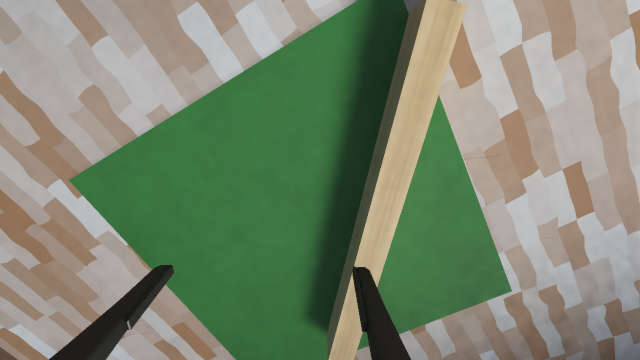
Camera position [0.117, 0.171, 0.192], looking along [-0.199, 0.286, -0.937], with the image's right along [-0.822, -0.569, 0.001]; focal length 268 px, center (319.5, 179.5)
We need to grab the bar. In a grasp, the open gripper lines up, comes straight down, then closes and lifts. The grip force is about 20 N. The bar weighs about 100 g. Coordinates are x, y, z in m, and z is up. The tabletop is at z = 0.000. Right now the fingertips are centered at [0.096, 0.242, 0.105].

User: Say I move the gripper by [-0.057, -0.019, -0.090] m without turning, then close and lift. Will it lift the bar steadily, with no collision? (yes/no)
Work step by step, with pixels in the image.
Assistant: Open fingertips: [319, 206] and [416, 207]
Their height above the table: 0.015 m
Way in: clear.
The fingers overlap it by 0.014 m from their tips.
Width at the pads: 0.021 m
Once gripped, the pads press on it about 10° from head-on.
Weight: about 100 g
Center of mass: [376, 218], 0.009 m horizontally from the middle of where it's gripped
The pads can hold that.
Answer: yes
